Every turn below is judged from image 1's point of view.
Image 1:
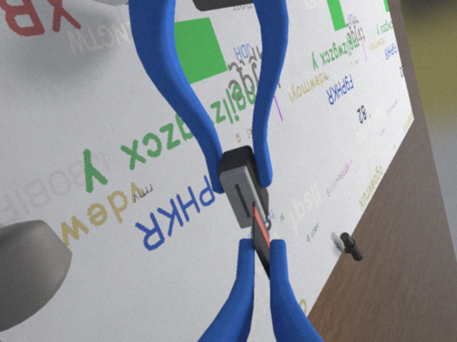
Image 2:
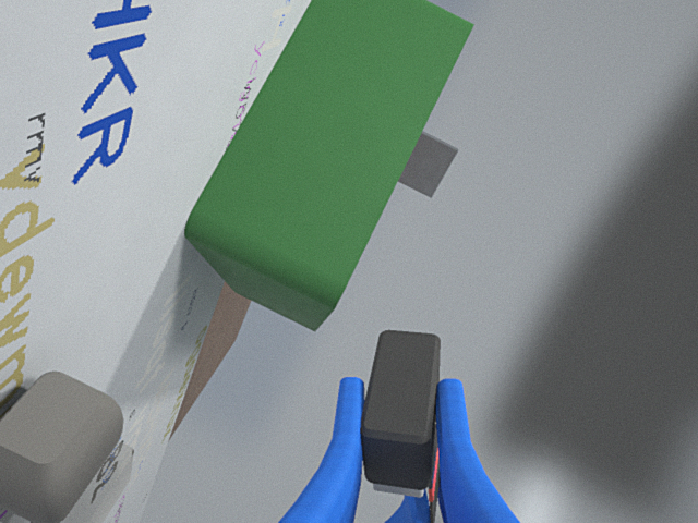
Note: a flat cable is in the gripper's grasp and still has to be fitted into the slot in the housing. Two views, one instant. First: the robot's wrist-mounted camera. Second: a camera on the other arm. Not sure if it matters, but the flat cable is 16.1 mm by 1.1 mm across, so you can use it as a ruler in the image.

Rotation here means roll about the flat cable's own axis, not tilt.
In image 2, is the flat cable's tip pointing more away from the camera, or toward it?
Toward
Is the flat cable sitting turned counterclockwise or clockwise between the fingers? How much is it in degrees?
Counterclockwise, 20°
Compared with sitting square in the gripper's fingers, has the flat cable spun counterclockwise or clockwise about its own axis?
Counterclockwise
